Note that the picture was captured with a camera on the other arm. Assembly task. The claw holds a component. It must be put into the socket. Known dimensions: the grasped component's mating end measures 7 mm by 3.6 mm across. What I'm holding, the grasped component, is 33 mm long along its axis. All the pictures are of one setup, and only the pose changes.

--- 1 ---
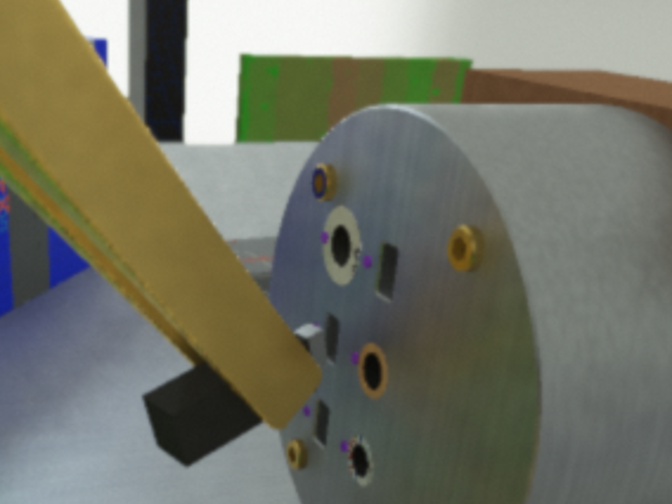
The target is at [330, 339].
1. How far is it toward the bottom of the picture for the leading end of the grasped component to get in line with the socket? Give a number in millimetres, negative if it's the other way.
-0.5
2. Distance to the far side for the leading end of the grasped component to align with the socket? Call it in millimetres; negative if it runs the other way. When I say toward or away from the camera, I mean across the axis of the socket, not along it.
1.3
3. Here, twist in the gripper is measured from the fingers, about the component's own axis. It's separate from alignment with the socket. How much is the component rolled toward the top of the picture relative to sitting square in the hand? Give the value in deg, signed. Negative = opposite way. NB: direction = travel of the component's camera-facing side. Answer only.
0.0
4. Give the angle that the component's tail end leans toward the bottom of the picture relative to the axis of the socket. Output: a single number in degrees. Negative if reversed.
20.6
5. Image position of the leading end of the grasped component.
[319, 343]
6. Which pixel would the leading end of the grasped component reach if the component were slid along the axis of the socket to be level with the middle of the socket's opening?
[334, 341]
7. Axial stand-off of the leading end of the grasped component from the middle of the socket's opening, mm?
2.9 mm

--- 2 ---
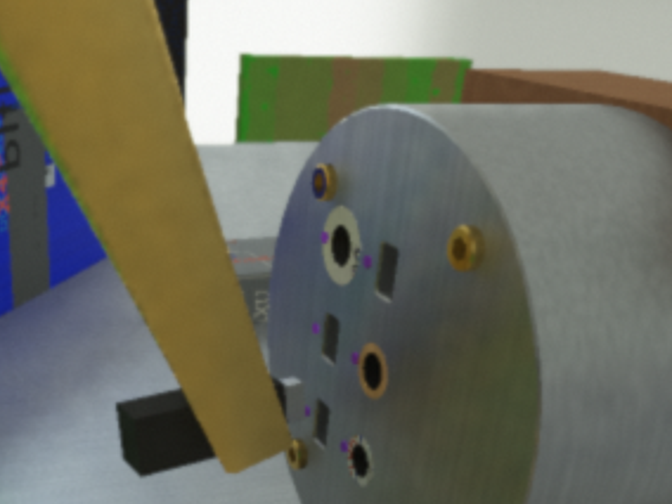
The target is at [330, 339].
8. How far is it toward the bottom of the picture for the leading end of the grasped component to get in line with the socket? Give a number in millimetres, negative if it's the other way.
-9.7
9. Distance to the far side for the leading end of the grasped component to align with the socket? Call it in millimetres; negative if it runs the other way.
-4.4
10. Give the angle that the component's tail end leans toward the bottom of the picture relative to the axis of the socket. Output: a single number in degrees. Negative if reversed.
5.9
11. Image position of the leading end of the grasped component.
[299, 397]
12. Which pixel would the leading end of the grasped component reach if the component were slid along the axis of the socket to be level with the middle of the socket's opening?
[324, 394]
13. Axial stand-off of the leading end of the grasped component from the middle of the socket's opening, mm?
4.9 mm
